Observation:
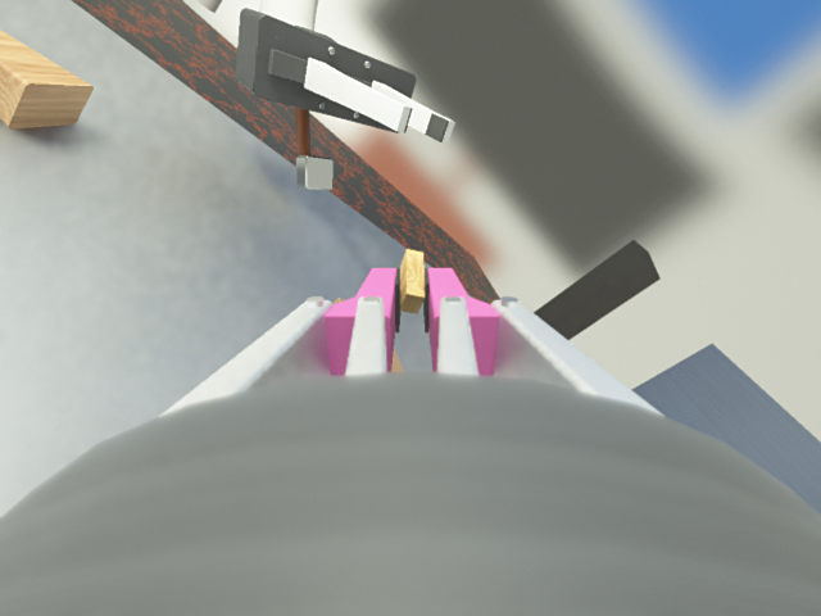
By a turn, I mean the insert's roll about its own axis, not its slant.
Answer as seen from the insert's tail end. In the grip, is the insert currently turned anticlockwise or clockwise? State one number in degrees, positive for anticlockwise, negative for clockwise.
-16

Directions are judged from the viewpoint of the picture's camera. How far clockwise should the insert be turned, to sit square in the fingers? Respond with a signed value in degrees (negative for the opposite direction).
-16

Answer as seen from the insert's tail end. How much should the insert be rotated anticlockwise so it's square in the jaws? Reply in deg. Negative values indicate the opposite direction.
16
